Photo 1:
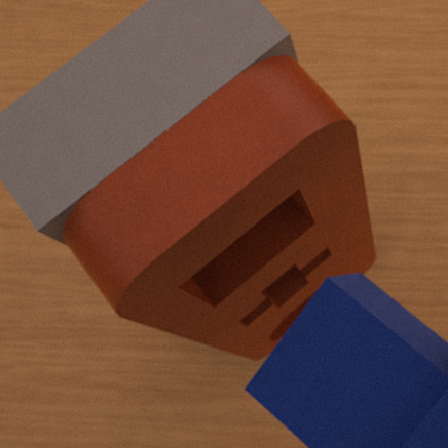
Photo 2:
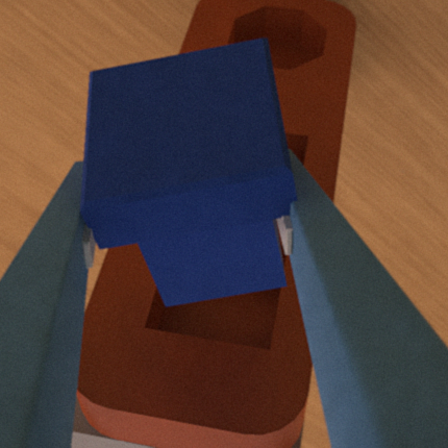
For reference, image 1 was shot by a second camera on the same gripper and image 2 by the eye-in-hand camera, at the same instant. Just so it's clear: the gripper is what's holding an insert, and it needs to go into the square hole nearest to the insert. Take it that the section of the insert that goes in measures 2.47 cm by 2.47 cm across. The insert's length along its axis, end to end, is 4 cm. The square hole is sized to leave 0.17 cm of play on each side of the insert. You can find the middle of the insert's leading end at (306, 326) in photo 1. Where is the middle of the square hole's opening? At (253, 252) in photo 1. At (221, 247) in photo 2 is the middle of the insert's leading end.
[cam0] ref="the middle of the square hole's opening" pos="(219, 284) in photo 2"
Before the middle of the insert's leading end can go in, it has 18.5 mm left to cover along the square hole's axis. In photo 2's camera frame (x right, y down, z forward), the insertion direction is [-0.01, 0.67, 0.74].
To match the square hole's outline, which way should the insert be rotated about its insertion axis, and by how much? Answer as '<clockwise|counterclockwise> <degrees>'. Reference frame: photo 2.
clockwise 16
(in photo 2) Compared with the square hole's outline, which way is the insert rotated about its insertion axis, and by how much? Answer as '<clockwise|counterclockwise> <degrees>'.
counterclockwise 16
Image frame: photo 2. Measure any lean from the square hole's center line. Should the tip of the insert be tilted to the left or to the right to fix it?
The tip should be tilted to the left.
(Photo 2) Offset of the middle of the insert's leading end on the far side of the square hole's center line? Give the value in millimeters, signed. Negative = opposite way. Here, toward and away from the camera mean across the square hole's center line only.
-2
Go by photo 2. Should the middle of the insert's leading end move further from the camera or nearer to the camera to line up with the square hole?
Further
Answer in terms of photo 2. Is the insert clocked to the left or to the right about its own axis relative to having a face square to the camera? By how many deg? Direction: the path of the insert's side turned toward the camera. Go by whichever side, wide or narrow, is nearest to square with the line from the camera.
Left, 10 deg
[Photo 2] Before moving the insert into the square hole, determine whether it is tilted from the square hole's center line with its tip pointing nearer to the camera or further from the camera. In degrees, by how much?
Nearer, 1 deg
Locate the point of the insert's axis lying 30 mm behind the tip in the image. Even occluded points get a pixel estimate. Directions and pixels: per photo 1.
(433, 434)
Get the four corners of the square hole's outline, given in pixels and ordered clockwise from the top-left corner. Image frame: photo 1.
(178, 287), (299, 188), (315, 223), (214, 307)
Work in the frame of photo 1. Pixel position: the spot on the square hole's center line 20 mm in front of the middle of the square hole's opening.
(317, 330)
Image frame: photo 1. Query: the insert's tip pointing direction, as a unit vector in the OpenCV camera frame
[-0.76, -0.58, 0.28]
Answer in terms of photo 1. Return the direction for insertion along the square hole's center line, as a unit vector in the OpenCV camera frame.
[-0.64, -0.71, 0.29]
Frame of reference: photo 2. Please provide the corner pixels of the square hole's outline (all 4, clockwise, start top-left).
(174, 227), (288, 245), (270, 350), (144, 327)
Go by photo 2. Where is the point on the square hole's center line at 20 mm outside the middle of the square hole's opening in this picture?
(218, 233)
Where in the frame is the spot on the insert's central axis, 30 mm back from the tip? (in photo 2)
(191, 150)
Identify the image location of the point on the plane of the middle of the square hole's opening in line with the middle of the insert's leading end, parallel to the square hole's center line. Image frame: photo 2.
(221, 294)
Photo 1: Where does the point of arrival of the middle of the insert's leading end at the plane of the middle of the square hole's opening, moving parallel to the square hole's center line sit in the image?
(247, 253)
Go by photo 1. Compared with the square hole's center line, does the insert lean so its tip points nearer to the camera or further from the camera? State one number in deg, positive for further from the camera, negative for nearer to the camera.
1
